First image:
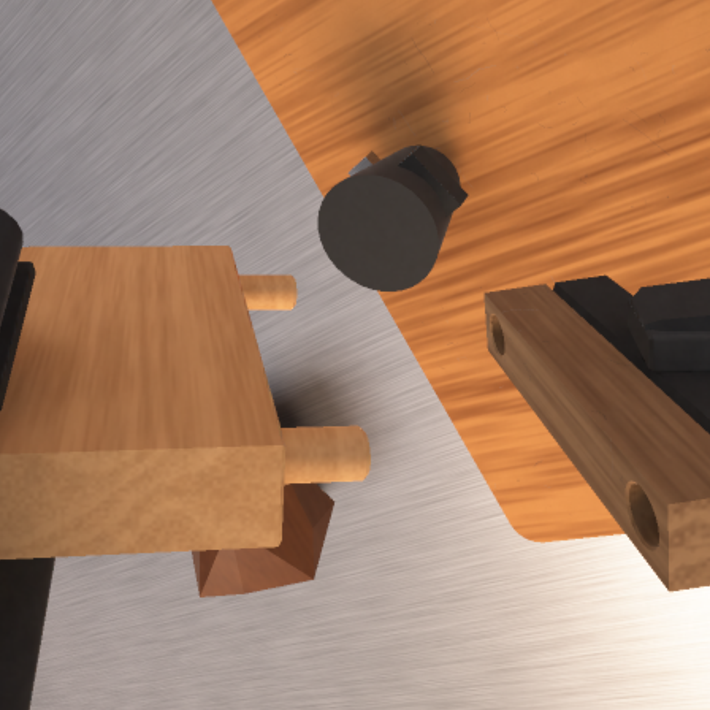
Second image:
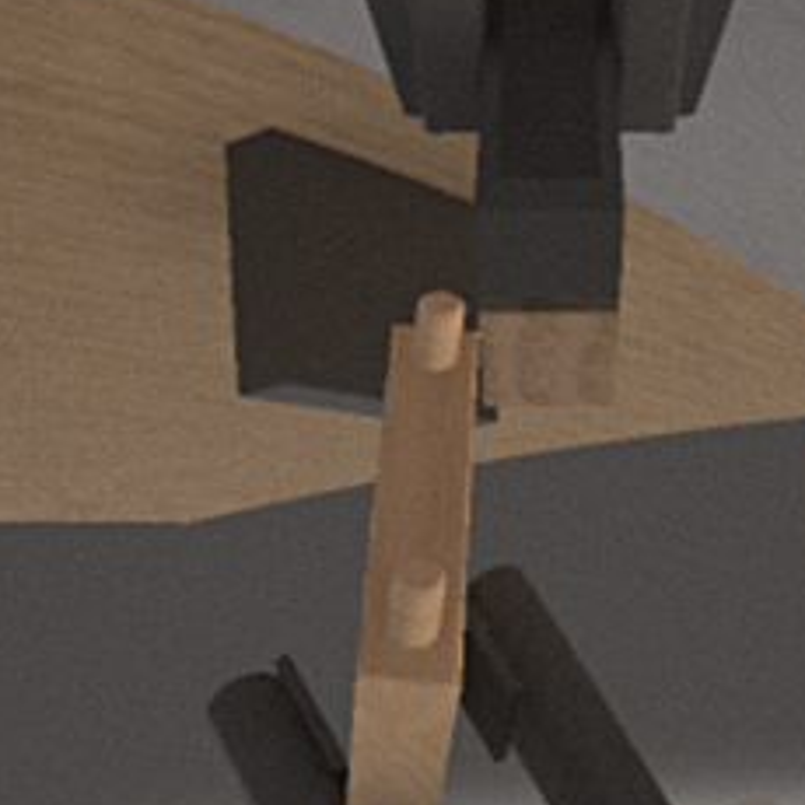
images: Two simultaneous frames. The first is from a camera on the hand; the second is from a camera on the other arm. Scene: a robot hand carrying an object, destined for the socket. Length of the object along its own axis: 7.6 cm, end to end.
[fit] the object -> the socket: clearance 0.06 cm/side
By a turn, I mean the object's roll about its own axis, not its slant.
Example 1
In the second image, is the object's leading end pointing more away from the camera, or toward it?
toward
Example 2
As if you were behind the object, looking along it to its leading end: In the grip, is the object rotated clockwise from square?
no
